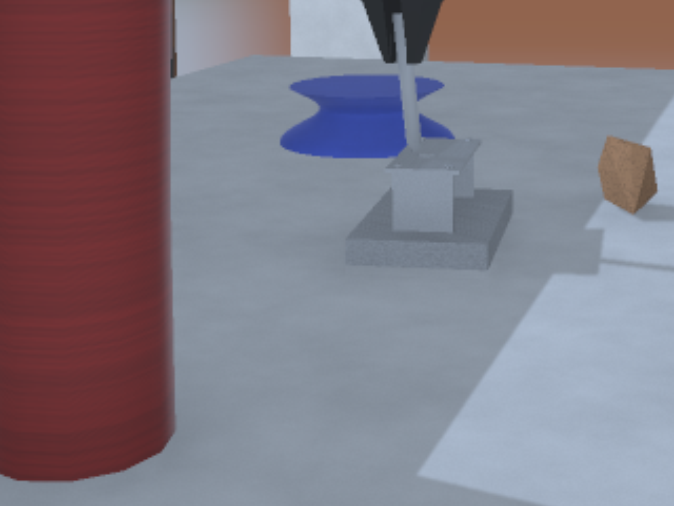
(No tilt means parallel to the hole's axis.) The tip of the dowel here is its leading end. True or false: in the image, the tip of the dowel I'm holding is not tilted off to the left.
True

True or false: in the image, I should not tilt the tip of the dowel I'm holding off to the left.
False

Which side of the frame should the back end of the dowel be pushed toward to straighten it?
Right

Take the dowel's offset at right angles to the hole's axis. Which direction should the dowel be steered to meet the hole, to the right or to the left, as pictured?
It should be steered to the right.

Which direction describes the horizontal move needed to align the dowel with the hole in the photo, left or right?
Right
